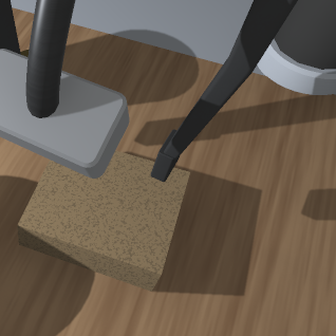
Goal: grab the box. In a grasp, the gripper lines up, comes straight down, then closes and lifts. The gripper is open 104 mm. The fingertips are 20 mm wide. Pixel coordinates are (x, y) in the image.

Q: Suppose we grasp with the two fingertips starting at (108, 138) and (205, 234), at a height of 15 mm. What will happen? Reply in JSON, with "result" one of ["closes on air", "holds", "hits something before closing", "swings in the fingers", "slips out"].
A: {"result": "slips out"}
